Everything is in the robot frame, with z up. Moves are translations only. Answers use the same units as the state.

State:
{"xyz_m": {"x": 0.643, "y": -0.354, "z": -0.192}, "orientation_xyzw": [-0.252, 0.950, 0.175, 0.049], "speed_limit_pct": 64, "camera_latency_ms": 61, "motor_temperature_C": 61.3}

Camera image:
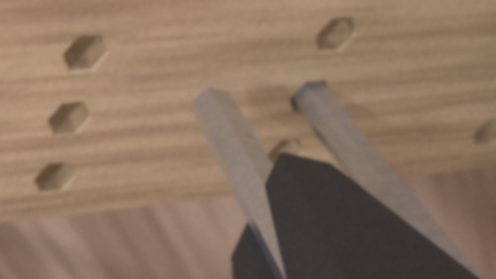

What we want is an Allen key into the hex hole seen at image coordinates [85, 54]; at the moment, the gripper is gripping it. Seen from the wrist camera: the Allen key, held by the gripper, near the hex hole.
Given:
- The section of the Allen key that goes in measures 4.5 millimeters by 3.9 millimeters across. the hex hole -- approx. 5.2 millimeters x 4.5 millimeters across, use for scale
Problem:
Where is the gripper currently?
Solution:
{"x": 0.643, "y": -0.354, "z": -0.192}
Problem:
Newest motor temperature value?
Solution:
61.3 C
